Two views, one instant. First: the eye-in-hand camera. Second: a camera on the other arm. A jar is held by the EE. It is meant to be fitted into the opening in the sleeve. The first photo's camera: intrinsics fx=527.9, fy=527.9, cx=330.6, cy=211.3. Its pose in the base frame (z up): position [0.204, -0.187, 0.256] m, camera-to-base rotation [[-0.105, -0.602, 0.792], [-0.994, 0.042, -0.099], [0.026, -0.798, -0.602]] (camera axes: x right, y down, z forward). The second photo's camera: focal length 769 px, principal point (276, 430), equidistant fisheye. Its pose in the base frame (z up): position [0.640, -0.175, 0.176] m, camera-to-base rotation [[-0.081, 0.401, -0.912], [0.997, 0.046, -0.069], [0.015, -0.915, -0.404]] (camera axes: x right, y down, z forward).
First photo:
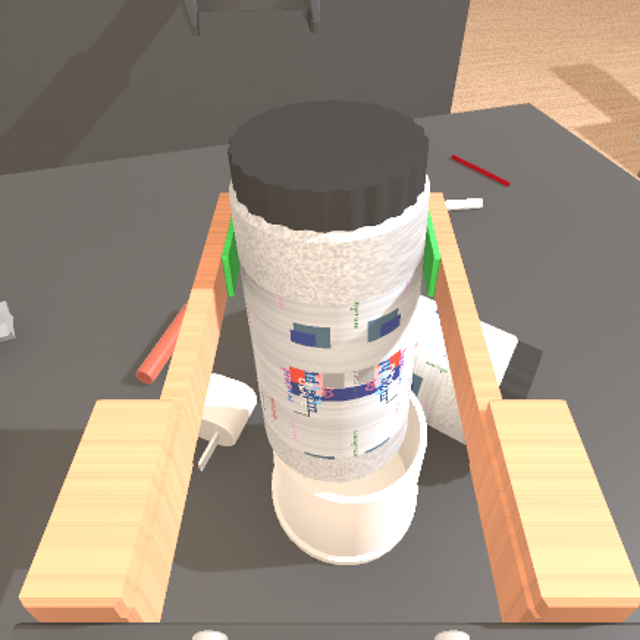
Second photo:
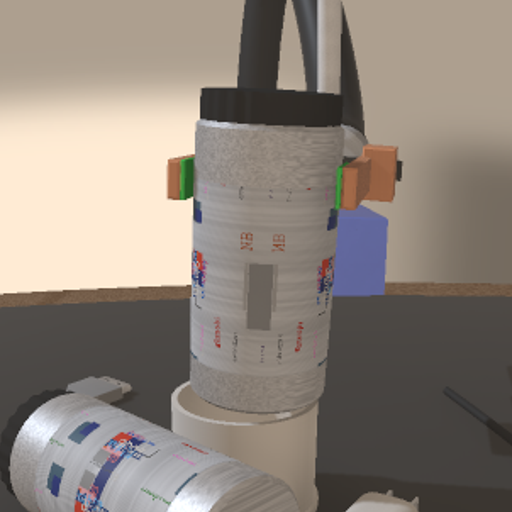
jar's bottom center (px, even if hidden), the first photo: (336, 415)
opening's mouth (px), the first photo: (349, 423)
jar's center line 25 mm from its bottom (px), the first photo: (334, 376)
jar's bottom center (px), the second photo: (257, 387)
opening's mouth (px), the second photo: (244, 396)
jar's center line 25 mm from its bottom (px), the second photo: (259, 333)
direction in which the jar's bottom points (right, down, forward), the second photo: [-0.05, 0.89, 0.45]
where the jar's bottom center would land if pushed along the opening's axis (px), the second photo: (256, 397)
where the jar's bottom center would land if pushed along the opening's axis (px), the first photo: (335, 421)
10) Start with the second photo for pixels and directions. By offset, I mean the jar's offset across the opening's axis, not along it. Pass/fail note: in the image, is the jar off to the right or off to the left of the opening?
Off to the right
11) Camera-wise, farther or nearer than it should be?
Nearer
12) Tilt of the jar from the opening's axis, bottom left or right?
left
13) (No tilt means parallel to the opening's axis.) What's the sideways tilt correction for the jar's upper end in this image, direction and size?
Left, 2.2°
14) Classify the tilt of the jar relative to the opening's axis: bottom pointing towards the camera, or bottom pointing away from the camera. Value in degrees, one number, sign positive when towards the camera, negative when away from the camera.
-3.2
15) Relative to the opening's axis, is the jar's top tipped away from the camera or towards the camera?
towards
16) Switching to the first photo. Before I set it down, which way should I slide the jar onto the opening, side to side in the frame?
Right
